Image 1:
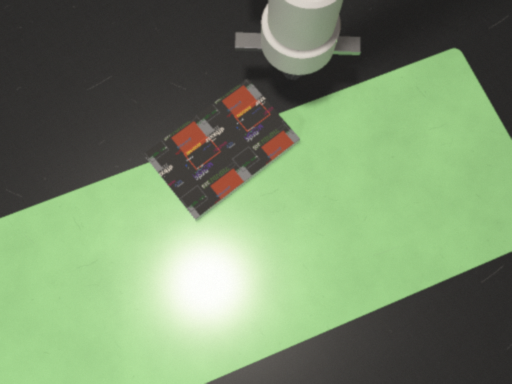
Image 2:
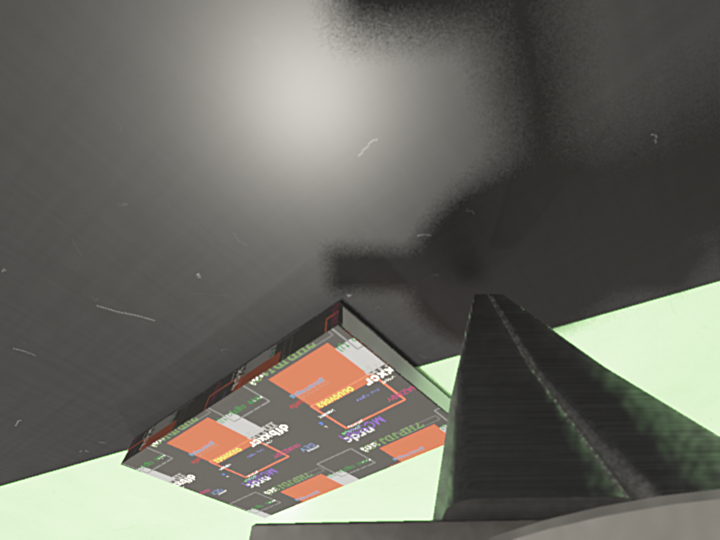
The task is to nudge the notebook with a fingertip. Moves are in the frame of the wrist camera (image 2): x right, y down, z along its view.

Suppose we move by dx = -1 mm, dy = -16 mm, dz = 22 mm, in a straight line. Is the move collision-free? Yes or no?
No

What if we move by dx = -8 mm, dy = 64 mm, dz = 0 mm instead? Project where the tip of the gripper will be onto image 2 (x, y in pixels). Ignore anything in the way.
(458, 507)

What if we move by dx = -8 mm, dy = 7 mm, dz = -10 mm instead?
(470, 329)
